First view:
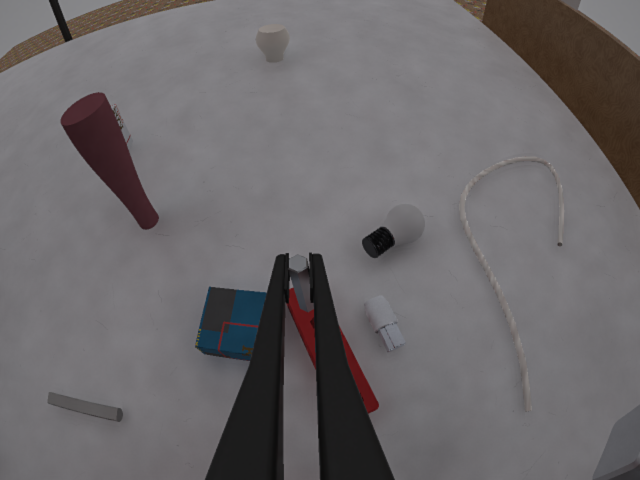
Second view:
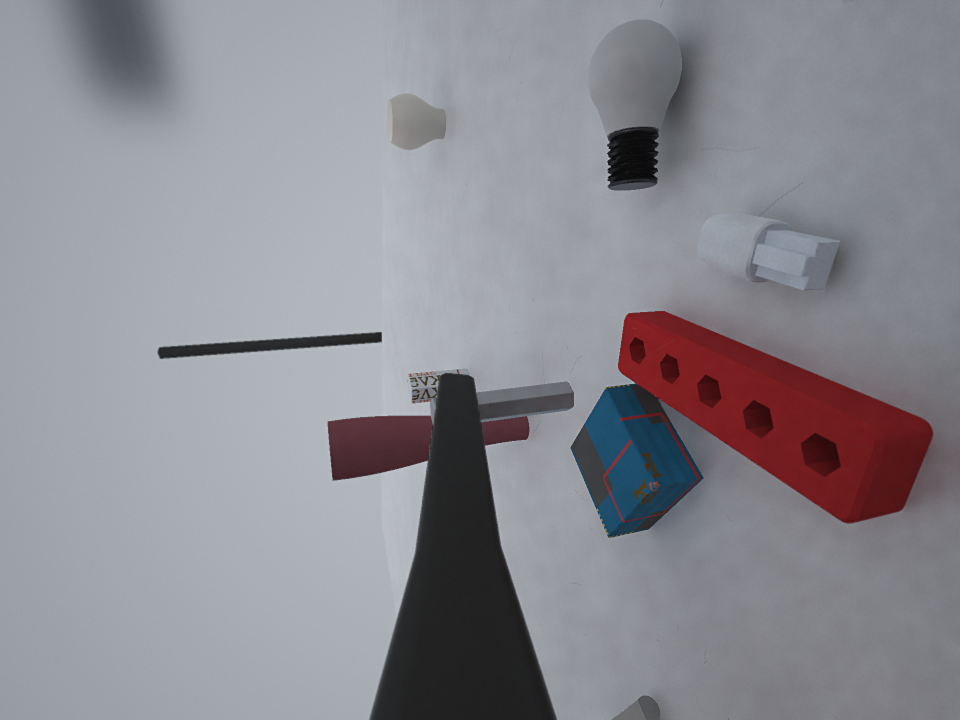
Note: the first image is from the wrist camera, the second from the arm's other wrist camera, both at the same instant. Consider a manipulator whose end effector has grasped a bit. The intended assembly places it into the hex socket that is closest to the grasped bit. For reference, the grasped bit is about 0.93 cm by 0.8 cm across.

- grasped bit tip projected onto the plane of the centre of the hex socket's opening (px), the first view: [310, 326]
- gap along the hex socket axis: 35.4 mm
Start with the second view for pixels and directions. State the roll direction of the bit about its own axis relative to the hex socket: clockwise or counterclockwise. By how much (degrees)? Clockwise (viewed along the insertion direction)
clockwise, 22°
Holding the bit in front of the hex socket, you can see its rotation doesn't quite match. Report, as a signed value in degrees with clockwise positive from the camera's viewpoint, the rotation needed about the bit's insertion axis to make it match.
-22 degrees
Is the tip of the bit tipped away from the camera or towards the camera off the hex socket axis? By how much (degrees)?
towards, 4°
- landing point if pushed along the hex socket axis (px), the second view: [667, 384]
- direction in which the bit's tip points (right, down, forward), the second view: [0.97, -0.10, 0.23]
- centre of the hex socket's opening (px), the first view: [318, 322]
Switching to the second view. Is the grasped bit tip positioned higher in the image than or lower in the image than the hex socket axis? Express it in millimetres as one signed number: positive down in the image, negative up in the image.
4.8
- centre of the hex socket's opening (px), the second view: [669, 368]
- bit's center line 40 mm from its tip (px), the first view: [297, 265]
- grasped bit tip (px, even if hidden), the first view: [307, 304]
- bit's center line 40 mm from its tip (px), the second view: [438, 412]
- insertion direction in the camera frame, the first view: [0.02, 0.56, 0.83]
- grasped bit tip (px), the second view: [569, 395]
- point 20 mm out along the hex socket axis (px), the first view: [317, 310]
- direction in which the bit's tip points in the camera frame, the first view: [0.08, 0.58, 0.81]
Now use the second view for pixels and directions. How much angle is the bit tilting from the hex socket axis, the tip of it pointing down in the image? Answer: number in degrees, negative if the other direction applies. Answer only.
-1
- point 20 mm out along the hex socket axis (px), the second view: [615, 374]
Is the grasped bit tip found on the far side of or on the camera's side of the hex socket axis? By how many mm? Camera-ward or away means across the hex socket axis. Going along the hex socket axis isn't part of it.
far side, 2.0 mm
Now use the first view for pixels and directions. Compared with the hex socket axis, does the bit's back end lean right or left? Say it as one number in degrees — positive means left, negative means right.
3
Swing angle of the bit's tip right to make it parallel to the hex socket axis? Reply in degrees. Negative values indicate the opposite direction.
-3
